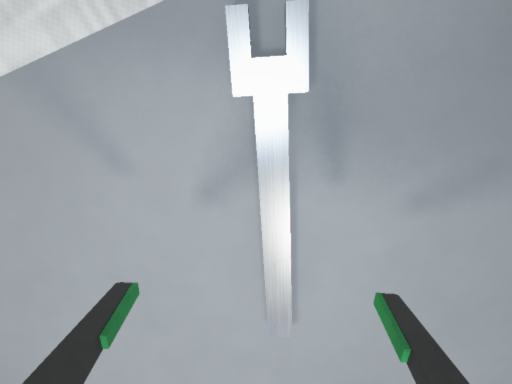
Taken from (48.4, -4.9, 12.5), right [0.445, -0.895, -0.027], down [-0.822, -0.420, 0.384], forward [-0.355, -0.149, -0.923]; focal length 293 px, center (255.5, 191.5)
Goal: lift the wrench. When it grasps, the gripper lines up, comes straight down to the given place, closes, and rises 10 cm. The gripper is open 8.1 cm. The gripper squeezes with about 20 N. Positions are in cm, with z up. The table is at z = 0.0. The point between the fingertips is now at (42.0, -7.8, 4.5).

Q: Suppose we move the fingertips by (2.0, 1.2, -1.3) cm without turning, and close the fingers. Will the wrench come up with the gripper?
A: No.

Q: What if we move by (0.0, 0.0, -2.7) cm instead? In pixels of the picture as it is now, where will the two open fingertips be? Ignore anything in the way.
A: (164, 244) and (352, 252)

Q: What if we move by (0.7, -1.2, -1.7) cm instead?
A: (190, 258) and (395, 266)

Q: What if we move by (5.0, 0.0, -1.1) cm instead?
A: (199, 154) and (454, 163)
